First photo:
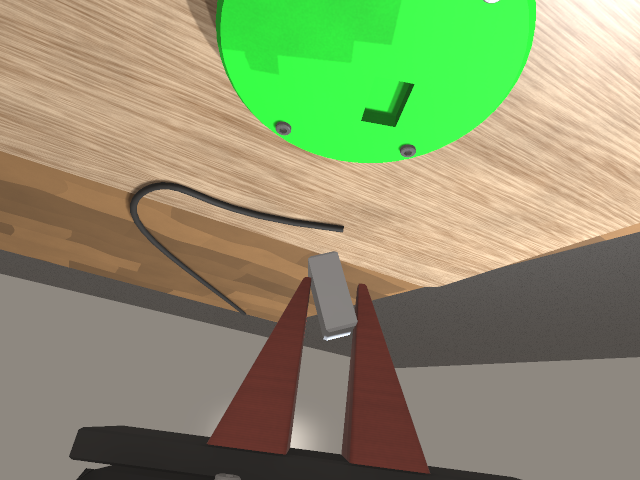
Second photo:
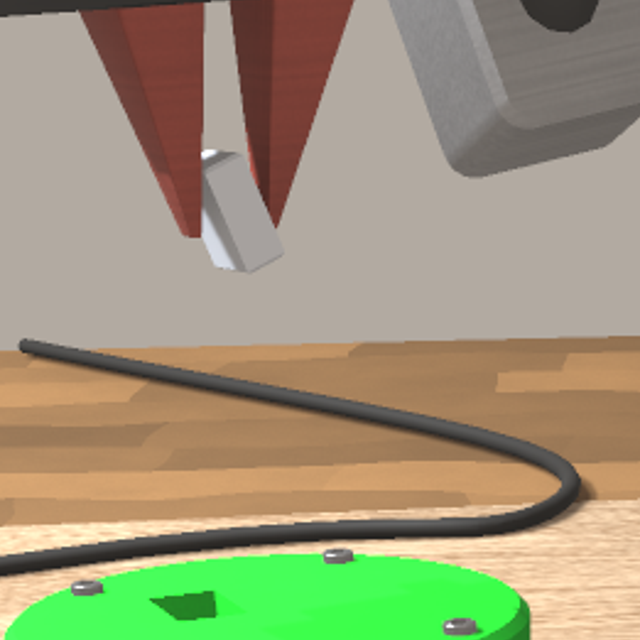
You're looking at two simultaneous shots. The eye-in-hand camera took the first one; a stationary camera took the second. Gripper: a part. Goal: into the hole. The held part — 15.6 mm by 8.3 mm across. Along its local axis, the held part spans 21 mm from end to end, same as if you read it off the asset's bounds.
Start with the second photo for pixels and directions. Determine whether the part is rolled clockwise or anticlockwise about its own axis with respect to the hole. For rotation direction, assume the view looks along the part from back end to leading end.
Anticlockwise

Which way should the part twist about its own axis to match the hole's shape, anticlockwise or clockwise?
Clockwise

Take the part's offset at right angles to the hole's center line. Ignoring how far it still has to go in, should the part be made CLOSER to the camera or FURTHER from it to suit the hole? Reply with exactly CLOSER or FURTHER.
CLOSER

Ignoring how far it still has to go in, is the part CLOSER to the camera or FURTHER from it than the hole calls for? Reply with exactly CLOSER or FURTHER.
FURTHER

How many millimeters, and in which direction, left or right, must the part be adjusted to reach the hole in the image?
14 mm, left

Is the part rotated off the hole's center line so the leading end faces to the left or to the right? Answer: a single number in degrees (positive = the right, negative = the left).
20.1

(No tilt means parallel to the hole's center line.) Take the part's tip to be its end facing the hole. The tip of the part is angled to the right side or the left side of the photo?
It is angled to the right side.

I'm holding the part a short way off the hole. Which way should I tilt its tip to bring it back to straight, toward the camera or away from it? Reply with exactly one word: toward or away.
toward

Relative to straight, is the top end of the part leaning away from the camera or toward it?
It leans 6.2 degrees toward the camera.
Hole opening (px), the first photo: (386, 103)
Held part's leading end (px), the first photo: (321, 262)
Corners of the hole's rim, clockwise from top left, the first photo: (375, 76), (414, 84), (395, 127), (360, 120)
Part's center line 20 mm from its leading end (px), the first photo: (339, 329)
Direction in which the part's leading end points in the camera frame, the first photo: [-0.24, -0.89, 0.38]
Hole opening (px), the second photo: (197, 605)
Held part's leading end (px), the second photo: (251, 262)
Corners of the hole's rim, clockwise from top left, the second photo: (147, 598), (214, 590), (248, 613), (179, 622)
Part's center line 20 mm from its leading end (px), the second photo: (208, 164)
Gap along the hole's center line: 63 mm
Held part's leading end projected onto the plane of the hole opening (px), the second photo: (269, 591)
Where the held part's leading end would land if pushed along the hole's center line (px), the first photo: (341, 103)

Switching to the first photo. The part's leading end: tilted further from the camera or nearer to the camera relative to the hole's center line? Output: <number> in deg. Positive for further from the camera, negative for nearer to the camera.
-3.9

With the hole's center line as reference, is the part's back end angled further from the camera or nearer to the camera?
Further
